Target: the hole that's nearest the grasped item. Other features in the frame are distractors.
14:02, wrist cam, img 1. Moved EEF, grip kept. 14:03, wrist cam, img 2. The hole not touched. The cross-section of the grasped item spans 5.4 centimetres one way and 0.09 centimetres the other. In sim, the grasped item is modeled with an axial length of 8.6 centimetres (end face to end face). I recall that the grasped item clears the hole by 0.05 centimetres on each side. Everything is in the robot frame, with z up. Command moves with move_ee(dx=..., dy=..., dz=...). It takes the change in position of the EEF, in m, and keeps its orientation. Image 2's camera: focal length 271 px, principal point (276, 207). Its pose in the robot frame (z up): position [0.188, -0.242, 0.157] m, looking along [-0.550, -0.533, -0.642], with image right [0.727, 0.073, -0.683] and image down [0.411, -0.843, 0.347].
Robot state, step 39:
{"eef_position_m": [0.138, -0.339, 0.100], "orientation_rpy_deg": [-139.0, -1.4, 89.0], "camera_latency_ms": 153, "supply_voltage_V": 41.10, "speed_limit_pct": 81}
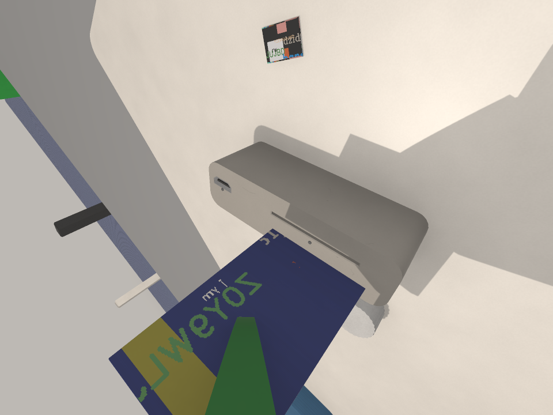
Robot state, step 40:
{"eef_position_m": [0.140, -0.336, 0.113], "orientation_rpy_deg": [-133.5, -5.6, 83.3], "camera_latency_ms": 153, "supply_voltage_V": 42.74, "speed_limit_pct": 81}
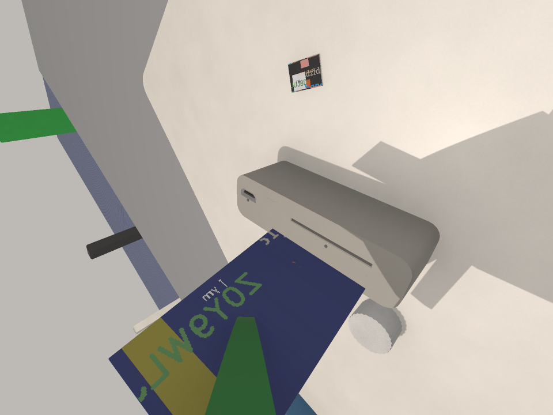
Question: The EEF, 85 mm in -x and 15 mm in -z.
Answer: move_ee(dx=-0.085, dy=0.000, dz=-0.015)

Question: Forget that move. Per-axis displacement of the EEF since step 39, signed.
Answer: [0.002, 0.003, 0.013]
